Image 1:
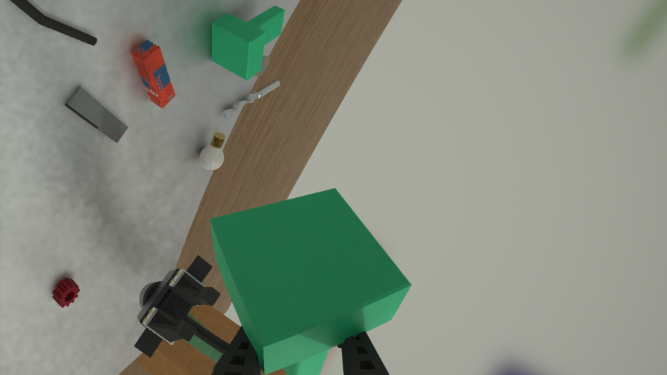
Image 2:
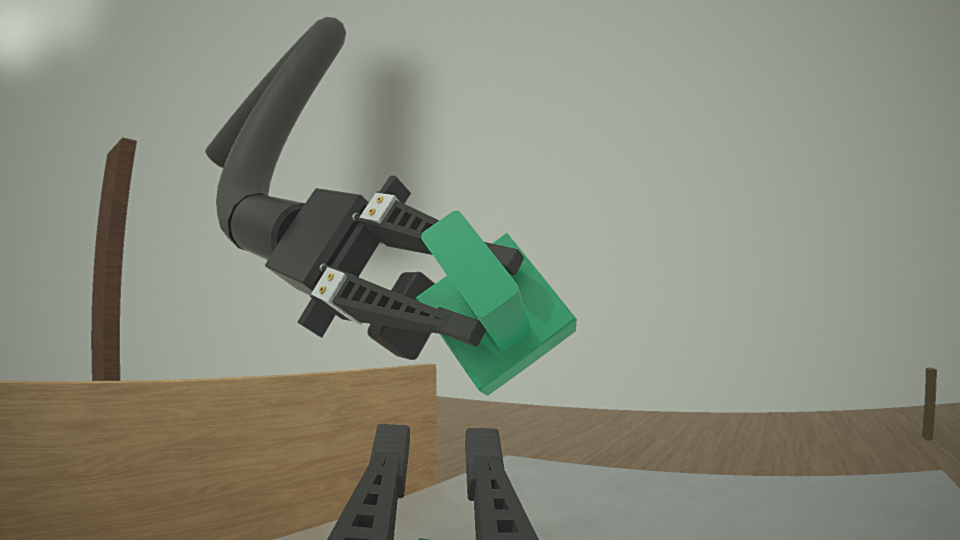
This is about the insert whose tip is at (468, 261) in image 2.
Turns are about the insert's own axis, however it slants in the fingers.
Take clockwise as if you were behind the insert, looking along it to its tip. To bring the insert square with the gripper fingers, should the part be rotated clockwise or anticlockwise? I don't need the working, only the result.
clockwise
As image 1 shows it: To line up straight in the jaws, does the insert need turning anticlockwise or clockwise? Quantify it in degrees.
28 degrees clockwise
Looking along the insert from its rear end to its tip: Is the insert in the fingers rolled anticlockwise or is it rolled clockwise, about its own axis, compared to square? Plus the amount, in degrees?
28 degrees anticlockwise
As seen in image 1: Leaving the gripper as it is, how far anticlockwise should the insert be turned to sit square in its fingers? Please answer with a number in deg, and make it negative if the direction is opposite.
-28
